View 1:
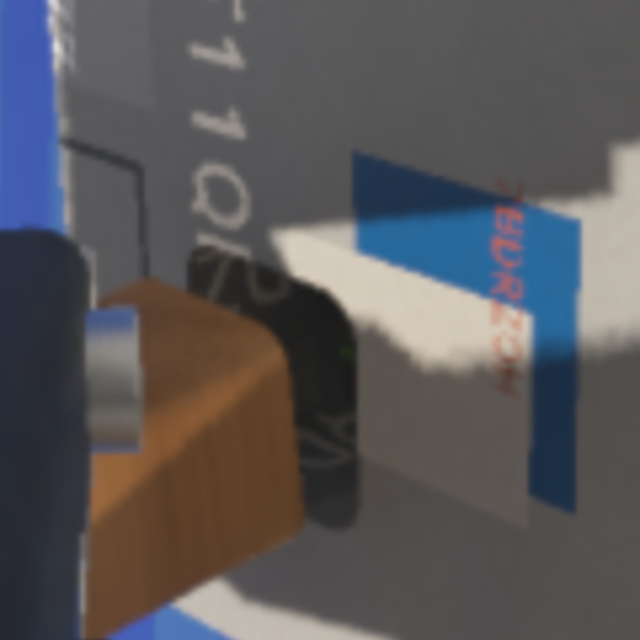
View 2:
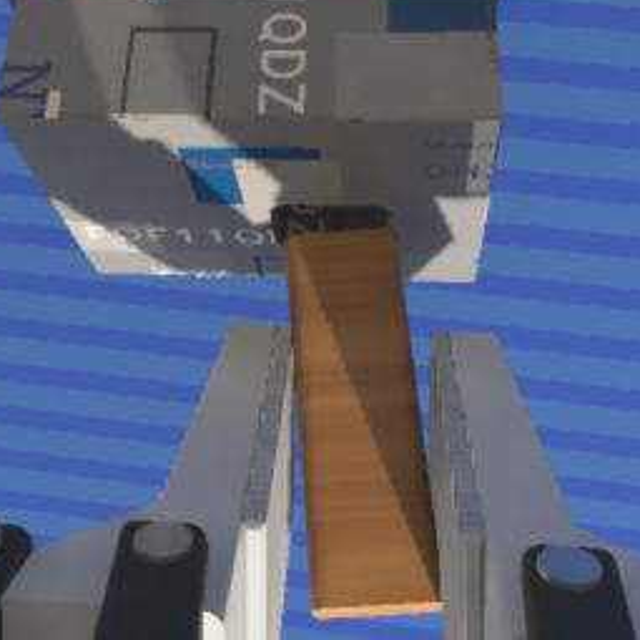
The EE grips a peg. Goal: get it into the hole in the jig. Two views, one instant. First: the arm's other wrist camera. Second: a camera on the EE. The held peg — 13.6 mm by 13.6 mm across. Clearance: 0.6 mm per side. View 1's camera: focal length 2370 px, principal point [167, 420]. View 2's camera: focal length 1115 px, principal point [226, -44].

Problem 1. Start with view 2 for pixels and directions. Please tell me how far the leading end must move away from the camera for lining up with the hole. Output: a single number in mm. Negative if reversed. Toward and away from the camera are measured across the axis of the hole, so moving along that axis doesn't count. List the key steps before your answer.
View 2: leading end at [341, 250], hole at [331, 227]
View 1: leading end at [219, 405], hole at [270, 387]
Let g be the gap along the axis, d the offset away from view 2's camera, and s the offset to the right in view 2
s ≈ 1.2 mm
In view 2 it looks 2.8 mm out along the axis: 0.94 g + 0.35 d = 2.8
In view 1 it looks 0.0 mm across the axis (down is positive): -0.53 d + 0.85 s = 0.0
Solving: g = 2.3 mm, d = 1.9 mm
Answer: -1.9
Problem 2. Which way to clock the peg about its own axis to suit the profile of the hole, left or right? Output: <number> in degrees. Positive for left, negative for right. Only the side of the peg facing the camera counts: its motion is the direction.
1
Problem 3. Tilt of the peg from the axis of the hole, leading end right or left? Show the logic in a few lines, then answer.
Leading end at [341, 250]
30 mm back along its center line: [368, 518]
If it were straight, that would be at [338, 517]
The difference has a component of 30.2 px right
At about 9.18 px/mm, that's 30.2 / 9.18 = 3.3 mm
Its tail end leans asin(3.3 / 30) = 6° that way, so its leading end points left
Answer: Left
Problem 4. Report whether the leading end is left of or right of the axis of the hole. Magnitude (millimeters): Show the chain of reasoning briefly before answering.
Leading end at [341, 250], hole at [331, 227]
Gap along the axis ≈ 2.2 mm
Pushed straight in, it lands at [341, 233]
Its miss has a component of 9.9 px right
Scale that way ≈ 8.02 px/mm
Offset = 9.9 / 8.02 = 1.2 mm
Answer: Right, 1.2 mm
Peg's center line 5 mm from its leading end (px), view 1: [151, 439]
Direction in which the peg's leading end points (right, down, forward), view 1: [0.78, -0.38, 0.50]
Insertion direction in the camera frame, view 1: [0.78, -0.29, 0.55]
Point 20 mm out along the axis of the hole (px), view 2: [328, 396]
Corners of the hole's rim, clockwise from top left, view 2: [266, 204], [391, 206], [391, 249], [277, 247]
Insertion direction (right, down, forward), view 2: [0.07, -0.83, 0.56]
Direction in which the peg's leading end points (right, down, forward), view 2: [-0.04, -0.83, 0.56]
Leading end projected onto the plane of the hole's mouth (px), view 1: [248, 395]
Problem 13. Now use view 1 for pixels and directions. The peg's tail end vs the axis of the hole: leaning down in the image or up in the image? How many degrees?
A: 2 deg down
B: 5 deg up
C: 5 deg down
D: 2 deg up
C
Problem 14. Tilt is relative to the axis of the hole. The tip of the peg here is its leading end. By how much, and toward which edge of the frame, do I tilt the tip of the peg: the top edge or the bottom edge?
5° toward the bottom edge
